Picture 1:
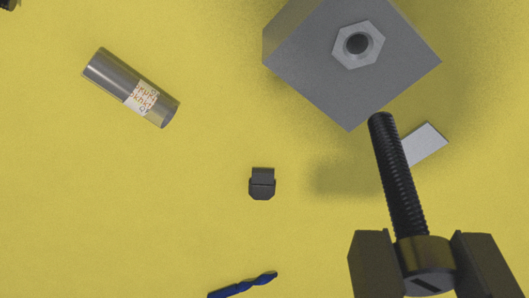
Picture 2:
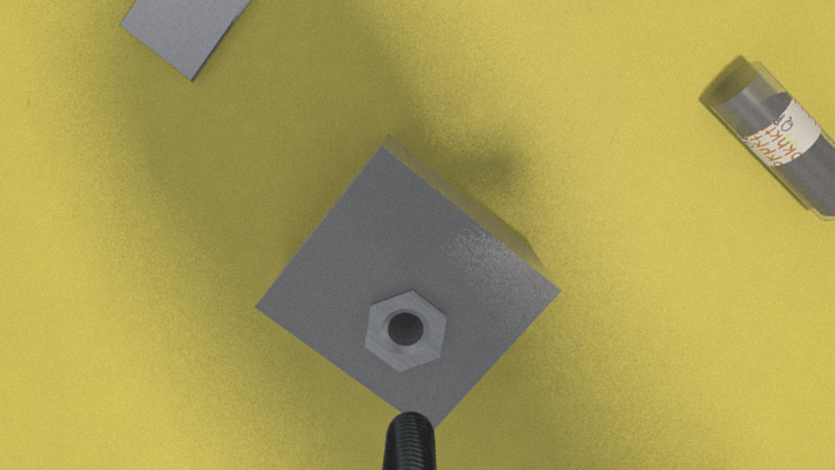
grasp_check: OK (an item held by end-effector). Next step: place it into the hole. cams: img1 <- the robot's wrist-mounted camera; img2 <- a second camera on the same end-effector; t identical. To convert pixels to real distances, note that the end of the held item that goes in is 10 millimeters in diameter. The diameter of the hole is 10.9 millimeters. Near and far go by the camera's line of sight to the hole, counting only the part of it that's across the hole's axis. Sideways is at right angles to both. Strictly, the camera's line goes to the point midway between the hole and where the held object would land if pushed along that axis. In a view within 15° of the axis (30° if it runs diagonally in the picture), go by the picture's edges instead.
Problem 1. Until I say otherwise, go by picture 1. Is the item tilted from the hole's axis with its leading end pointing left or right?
right
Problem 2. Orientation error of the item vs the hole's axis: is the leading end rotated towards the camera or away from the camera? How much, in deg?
7.4° towards
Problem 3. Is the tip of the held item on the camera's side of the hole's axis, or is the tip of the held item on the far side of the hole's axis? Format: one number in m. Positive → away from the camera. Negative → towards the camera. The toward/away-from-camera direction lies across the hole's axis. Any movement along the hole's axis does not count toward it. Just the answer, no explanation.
0.0012
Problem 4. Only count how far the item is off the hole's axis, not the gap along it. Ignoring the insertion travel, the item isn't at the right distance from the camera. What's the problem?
It's too far from the camera.
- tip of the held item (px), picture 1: (379, 120)
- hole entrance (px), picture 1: (358, 46)
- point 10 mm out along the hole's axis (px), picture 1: (362, 55)
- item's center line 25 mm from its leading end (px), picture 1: (394, 173)
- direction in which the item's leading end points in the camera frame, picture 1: [0.00, -0.76, 0.65]
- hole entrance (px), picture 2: (405, 332)
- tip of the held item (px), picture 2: (410, 433)
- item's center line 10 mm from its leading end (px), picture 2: (409, 456)
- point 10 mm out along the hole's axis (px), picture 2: (405, 346)
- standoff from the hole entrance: 0.0566 m
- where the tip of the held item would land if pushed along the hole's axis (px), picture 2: (411, 324)
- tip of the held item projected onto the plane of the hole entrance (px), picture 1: (353, 50)
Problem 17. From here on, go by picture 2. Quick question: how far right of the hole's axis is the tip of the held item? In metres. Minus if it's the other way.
0.0018
